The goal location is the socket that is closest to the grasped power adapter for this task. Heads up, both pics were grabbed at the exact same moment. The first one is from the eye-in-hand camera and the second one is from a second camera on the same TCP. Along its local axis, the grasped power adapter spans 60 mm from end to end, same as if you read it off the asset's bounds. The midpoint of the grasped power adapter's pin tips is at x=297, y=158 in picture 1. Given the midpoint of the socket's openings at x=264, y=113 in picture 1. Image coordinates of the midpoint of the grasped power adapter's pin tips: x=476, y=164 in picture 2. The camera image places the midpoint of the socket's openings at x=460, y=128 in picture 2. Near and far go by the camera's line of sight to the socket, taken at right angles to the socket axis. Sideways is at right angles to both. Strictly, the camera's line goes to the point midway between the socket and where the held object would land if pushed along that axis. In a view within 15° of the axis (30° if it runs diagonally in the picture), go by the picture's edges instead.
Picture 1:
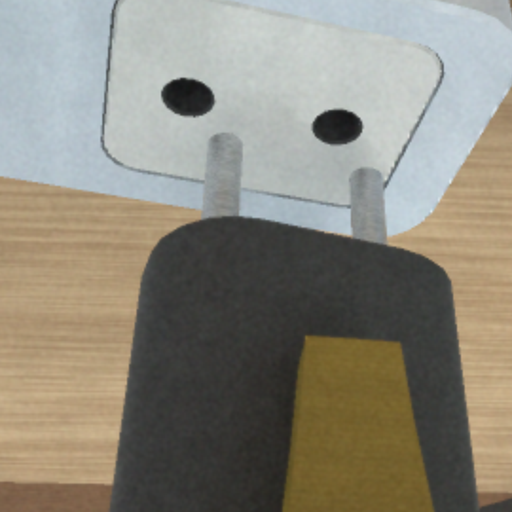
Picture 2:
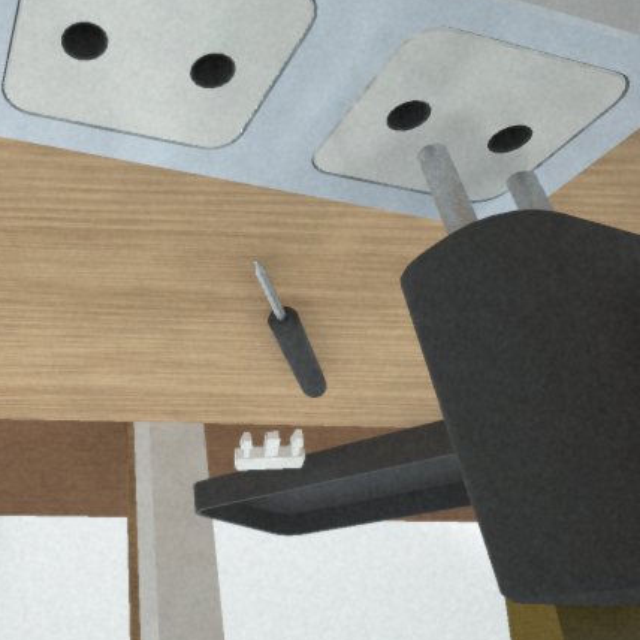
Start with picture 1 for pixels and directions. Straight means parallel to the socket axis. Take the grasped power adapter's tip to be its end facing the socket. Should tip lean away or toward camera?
away
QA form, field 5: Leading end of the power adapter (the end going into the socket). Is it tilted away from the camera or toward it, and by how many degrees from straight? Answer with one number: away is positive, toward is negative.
-2°
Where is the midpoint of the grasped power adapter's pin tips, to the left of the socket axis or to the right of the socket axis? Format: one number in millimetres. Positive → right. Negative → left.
4.5
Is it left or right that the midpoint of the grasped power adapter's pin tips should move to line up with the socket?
Left
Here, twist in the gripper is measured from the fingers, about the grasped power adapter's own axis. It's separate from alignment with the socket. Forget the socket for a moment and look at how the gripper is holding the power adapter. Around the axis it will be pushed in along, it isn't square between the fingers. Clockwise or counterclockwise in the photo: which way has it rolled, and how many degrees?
clockwise, 13 degrees
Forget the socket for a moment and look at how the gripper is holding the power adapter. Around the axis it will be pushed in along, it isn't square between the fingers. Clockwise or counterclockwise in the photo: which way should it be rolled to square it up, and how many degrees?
counterclockwise, 13 degrees
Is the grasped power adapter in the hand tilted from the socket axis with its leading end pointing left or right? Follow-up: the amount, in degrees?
Left, 1 deg
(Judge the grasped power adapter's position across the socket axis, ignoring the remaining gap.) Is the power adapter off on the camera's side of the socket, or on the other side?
the other side
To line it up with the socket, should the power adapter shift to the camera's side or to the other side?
the camera's side
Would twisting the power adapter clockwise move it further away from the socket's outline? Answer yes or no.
Yes
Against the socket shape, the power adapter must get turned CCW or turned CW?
CCW
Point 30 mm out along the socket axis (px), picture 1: x=251, y=322
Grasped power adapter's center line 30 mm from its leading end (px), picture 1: x=296, y=375
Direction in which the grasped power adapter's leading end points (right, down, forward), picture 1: [-0.01, -0.82, 0.58]
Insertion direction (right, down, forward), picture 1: [0.00, -0.80, 0.60]
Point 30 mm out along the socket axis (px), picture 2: x=539, y=292
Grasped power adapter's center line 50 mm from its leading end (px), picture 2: x=628, y=493
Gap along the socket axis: 2.8 mm
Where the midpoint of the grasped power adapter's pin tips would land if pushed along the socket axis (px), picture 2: x=470, y=151
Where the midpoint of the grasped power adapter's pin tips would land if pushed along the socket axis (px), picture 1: x=298, y=142
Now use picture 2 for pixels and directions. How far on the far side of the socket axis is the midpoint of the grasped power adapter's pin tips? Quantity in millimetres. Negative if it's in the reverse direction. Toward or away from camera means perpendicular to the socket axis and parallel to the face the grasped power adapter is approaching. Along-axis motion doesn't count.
6.7
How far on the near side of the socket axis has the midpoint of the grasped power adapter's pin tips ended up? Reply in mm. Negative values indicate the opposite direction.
-6.7
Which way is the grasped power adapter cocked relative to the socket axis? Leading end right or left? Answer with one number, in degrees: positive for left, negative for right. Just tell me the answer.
-1
